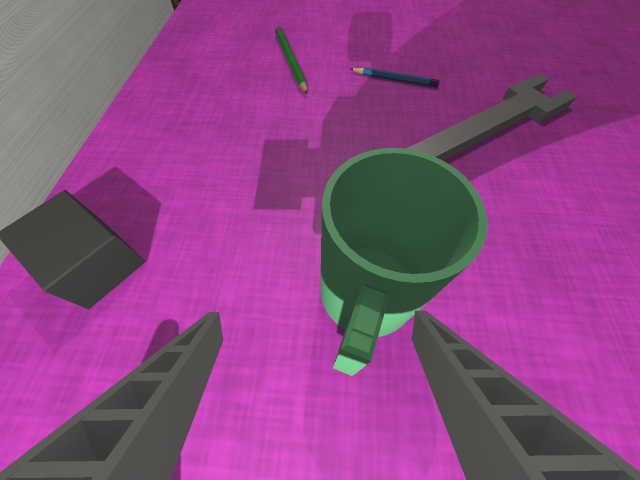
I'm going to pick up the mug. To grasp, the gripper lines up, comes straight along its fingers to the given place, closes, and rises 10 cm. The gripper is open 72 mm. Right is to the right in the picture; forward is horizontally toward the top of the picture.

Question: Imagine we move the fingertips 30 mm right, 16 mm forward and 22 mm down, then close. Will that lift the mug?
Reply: Yes

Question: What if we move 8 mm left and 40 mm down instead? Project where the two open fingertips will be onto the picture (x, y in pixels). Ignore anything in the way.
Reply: (228, 345) and (373, 343)

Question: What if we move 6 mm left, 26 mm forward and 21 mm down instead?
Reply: (231, 280) and (380, 279)

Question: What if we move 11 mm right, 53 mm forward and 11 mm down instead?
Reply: (268, 223) and (412, 222)

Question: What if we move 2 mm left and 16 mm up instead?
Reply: (201, 315) and (422, 313)

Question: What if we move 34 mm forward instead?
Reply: (234, 245) and (400, 244)

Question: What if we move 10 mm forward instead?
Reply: (225, 300) and (409, 299)
